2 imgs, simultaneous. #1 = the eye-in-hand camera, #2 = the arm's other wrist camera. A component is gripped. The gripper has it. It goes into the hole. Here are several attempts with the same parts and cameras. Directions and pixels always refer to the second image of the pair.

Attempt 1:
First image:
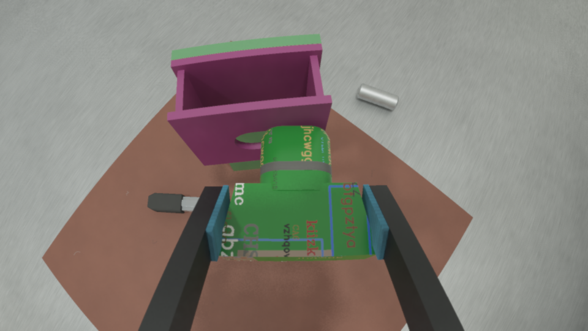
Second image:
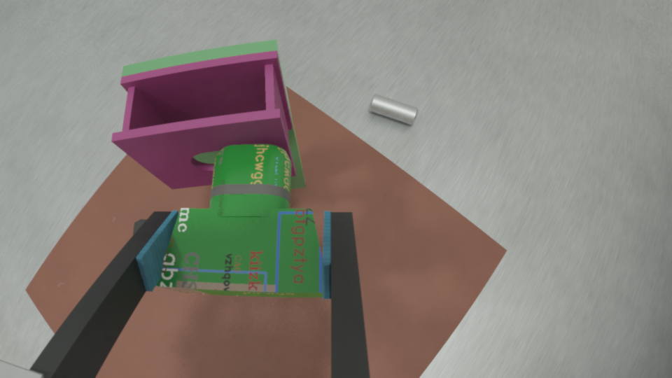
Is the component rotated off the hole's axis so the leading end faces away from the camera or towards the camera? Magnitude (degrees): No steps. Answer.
Away, 2°
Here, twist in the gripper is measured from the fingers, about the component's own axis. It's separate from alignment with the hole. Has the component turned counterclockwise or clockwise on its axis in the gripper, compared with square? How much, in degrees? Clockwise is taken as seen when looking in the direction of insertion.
0°
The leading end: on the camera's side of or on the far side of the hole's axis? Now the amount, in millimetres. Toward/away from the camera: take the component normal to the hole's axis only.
Camera's side, 8.9 mm
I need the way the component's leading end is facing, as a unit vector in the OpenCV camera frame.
[-0.01, -0.94, 0.35]
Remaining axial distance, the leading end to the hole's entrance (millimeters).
1.7 mm

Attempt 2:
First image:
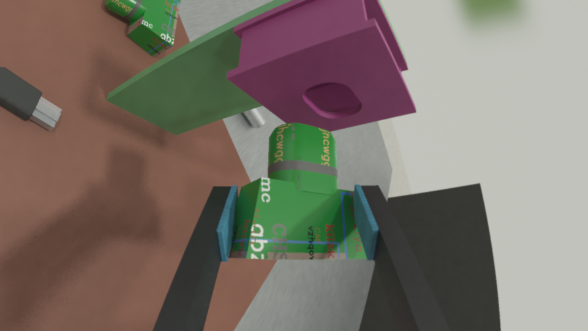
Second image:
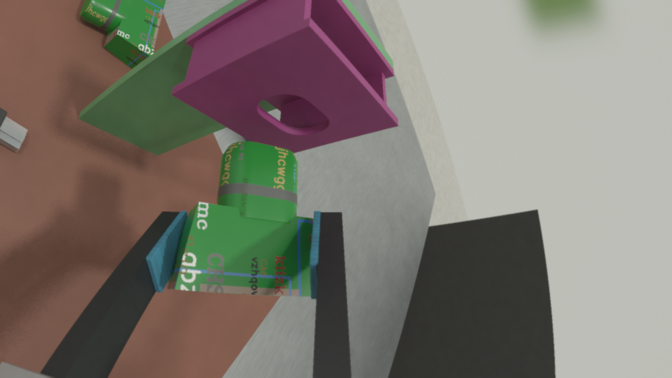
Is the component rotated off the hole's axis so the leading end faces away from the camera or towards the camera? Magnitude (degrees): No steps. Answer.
Towards, 3°
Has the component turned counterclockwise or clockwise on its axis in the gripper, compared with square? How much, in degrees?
Clockwise, 31°
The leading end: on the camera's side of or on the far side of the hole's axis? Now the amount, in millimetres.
Far side, 9.6 mm
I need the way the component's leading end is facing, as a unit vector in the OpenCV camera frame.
[0.00, -0.96, 0.29]
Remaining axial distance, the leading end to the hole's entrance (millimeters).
11.6 mm

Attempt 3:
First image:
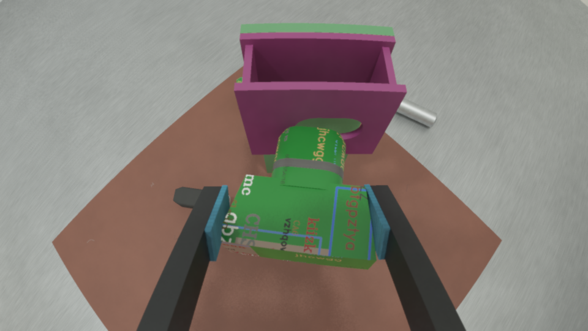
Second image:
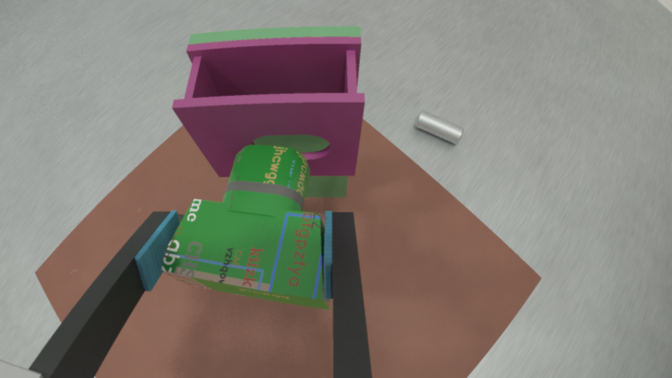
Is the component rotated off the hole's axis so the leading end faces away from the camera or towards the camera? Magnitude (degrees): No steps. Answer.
Away, 3°
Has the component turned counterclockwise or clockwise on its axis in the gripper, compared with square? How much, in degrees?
Counterclockwise, 5°
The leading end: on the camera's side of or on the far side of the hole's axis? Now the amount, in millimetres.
Far side, 4.4 mm
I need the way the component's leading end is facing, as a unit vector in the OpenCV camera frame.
[0.15, -0.89, 0.43]
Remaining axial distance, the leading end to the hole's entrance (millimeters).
2.4 mm
